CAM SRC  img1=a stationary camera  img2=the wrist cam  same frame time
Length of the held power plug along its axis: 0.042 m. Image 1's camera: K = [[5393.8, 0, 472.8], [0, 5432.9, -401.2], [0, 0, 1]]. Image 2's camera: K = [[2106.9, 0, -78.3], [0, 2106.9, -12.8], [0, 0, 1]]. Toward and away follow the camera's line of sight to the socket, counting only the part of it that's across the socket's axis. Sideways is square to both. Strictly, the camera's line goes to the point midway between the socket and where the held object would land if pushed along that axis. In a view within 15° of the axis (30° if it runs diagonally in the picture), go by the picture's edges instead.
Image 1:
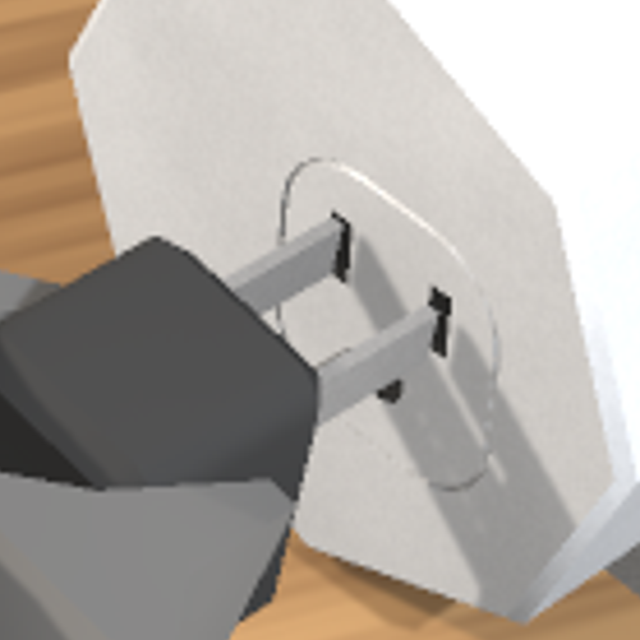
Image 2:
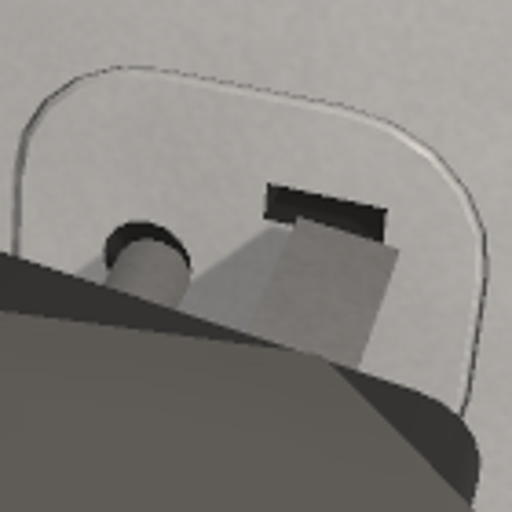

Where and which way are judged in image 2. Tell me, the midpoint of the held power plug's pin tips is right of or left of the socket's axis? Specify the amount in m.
Right, 0.001 m

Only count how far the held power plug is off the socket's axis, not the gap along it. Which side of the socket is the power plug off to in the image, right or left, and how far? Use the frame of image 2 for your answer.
Right, 1 mm

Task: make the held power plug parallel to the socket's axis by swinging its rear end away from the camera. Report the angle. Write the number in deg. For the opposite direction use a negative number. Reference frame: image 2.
+1

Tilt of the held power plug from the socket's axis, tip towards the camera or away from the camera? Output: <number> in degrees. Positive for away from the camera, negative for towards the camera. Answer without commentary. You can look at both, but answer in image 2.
+1

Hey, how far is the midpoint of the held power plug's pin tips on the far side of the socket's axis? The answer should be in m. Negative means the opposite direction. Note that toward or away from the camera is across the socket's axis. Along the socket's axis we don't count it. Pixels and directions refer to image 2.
0.000

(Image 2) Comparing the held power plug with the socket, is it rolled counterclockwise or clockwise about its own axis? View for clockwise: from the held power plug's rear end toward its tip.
Clockwise

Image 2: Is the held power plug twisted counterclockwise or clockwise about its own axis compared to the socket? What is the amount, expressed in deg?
Clockwise, 7°
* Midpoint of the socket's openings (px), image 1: [384, 326]
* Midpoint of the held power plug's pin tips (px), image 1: [372, 325]
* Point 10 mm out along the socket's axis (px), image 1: [305, 376]
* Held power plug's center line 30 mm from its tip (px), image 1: [126, 472]
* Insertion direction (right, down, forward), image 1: [0.70, -0.37, 0.61]
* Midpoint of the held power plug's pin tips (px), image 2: [244, 298]
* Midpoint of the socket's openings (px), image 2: [235, 282]
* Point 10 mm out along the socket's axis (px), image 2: [190, 368]
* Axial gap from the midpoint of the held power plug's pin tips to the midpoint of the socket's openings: 0.002 m
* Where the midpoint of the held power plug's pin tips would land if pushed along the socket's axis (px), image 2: [251, 284]
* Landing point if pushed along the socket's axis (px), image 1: [384, 317]

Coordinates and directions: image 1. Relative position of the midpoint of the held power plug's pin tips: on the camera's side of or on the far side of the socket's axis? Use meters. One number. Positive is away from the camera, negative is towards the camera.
-0.001

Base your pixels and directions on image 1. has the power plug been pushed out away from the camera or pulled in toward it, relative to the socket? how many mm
pulled in toward the camera, 1 mm

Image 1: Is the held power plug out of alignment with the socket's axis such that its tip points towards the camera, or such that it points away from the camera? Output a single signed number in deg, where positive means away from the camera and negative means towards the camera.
+1
